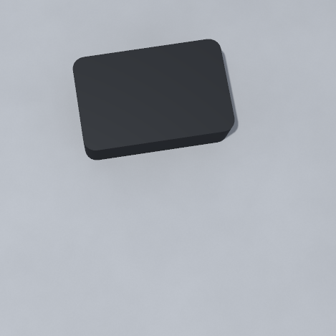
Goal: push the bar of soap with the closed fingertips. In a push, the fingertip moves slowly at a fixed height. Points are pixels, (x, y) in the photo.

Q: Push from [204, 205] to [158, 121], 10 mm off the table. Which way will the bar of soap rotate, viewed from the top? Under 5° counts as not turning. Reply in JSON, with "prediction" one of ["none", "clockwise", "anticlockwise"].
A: {"prediction": "none"}

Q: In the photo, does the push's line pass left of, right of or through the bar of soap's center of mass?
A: Through it

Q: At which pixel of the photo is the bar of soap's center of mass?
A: [151, 100]

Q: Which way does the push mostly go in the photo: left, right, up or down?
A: up
